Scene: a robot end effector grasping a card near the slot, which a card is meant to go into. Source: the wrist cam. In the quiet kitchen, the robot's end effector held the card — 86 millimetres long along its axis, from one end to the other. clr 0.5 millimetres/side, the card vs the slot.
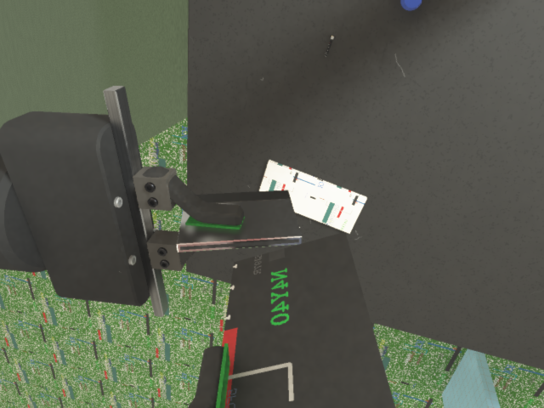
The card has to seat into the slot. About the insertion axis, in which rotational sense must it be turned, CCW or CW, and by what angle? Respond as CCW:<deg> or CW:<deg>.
CW:19

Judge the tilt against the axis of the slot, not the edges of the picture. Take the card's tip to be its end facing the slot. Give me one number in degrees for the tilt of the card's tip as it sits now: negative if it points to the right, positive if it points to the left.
-6°

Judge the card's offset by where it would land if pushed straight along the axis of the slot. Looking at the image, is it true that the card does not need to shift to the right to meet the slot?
Yes

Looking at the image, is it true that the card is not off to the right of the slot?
No

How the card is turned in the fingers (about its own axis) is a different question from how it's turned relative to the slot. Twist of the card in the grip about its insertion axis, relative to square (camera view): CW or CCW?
CCW

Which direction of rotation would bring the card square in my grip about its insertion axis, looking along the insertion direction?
Clockwise

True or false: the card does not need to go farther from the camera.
True

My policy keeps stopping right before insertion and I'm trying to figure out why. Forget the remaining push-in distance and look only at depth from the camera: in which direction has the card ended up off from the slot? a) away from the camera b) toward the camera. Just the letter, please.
a

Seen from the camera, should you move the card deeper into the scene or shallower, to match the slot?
Shallower
